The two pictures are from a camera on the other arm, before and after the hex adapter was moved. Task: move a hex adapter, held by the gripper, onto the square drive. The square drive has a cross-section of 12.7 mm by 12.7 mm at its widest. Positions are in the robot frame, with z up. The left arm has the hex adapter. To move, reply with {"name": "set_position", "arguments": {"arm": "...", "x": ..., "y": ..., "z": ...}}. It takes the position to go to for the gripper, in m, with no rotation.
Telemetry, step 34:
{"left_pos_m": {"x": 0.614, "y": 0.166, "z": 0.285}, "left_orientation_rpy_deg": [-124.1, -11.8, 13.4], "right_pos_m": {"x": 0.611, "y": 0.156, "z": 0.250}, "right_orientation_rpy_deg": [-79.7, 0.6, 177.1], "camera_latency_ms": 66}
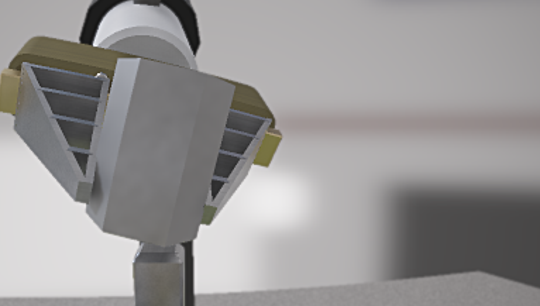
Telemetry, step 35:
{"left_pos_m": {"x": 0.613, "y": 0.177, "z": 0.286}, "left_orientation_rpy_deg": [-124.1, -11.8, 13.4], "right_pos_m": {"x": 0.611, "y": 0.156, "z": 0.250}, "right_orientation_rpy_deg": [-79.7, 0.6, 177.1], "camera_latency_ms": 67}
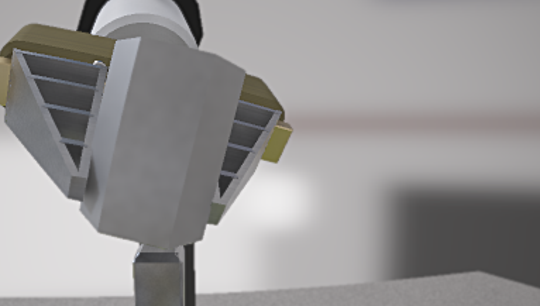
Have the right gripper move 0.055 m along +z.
{"name": "set_position", "arguments": {"arm": "right", "x": 0.611, "y": 0.156, "z": 0.305}}

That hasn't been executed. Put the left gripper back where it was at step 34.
{"name": "set_position", "arguments": {"arm": "left", "x": 0.614, "y": 0.166, "z": 0.285}}
